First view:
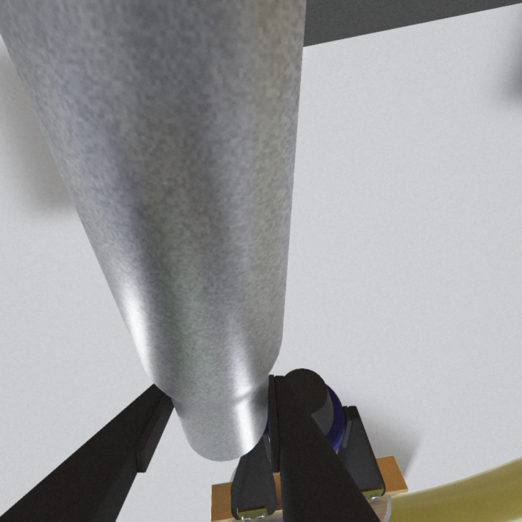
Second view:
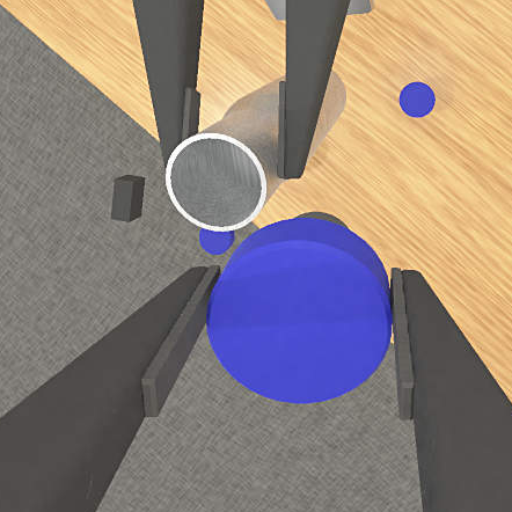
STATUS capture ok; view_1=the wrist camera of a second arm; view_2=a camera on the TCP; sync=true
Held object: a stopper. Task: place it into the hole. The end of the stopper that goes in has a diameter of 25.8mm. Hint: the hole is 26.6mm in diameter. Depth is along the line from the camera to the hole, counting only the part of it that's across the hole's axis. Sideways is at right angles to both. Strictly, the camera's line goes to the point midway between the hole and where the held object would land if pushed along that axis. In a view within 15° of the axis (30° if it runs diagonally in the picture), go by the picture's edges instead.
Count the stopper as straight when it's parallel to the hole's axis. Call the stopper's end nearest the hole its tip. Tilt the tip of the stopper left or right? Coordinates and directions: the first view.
Right
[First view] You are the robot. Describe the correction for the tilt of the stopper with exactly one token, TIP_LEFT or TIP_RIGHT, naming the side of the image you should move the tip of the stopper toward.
TIP_RIGHT
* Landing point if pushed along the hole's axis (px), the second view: (324, 226)
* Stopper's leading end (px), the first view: (303, 389)
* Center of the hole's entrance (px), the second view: (215, 183)
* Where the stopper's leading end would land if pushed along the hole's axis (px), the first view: (305, 375)
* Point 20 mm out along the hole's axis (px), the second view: (178, 215)
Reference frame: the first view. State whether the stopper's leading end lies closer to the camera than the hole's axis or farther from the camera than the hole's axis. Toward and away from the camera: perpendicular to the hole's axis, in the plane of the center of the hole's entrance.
Farther
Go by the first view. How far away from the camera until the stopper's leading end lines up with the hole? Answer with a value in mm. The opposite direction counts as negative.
-15.7
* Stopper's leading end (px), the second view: (316, 247)
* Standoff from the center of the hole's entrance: 10.9 mm
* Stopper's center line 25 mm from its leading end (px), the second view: (302, 312)
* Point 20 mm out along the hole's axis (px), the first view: (229, 437)
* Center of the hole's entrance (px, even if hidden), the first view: (225, 412)
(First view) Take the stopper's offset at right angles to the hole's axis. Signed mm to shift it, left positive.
29.1 mm
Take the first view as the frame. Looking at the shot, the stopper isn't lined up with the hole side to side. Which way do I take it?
Left
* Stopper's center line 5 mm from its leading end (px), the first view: (303, 396)
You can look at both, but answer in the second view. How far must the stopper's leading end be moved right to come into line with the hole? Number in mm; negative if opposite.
-31.9
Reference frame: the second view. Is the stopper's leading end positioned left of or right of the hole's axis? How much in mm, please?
Right, 31.9 mm
